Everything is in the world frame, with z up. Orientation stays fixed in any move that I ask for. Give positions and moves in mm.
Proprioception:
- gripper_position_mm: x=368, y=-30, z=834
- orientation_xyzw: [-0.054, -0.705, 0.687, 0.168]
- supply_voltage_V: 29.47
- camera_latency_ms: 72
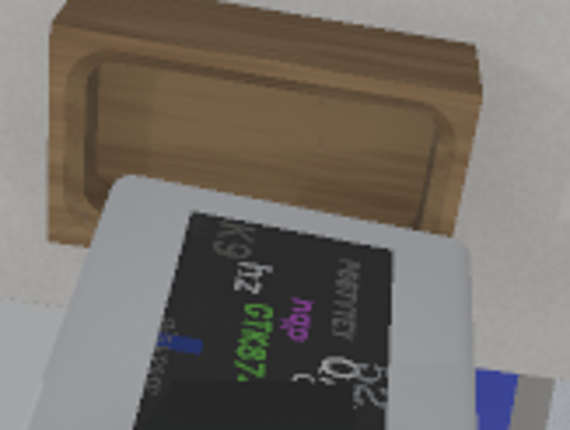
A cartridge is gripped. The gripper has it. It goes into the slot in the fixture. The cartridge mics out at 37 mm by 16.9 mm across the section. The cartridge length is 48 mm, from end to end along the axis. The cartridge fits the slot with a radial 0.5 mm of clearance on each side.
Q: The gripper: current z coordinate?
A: 834 mm
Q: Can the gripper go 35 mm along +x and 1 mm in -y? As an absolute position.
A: x=403, y=-31, z=834
